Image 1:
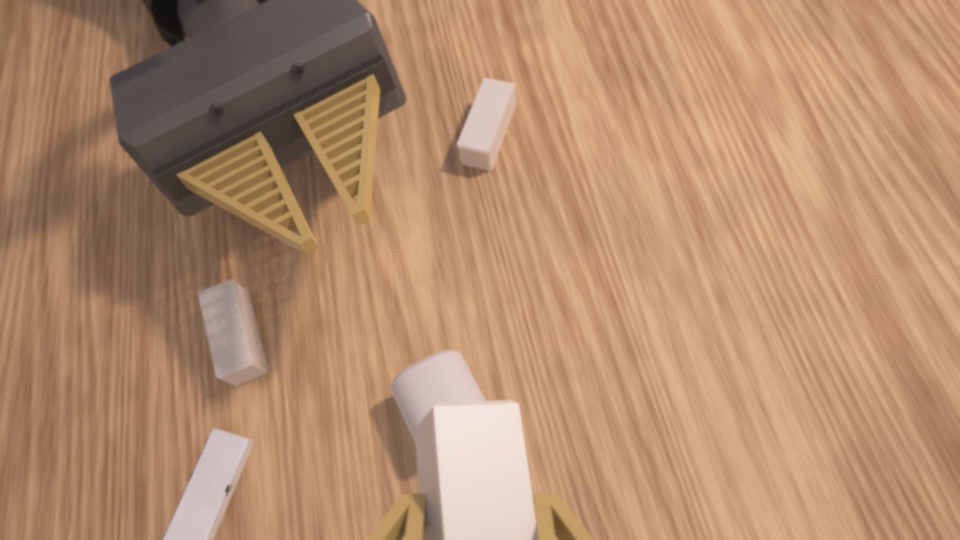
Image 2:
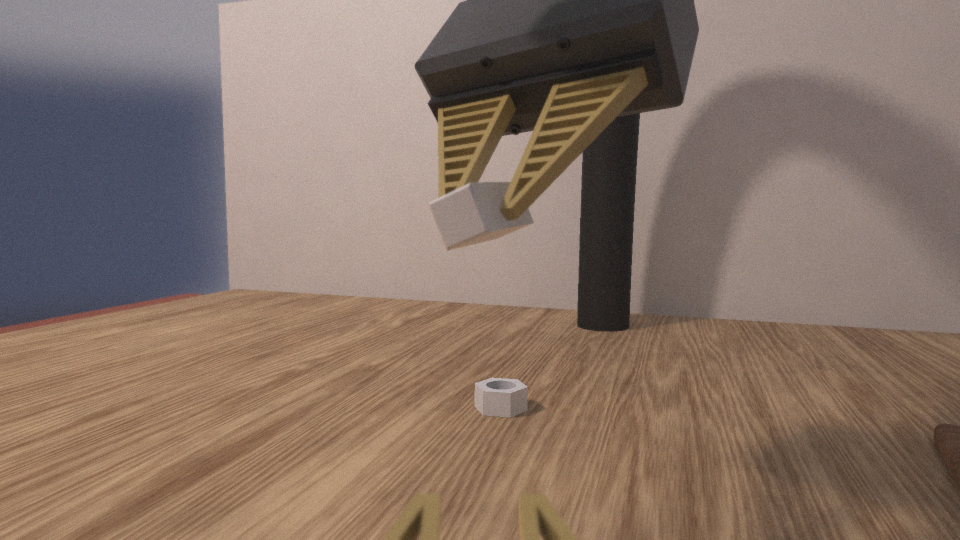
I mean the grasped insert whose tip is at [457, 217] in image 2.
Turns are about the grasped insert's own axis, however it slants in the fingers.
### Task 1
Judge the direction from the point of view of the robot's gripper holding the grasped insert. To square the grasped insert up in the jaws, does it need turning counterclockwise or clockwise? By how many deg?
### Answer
17 degrees counterclockwise
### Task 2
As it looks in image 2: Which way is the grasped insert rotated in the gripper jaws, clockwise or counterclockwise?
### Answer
counterclockwise
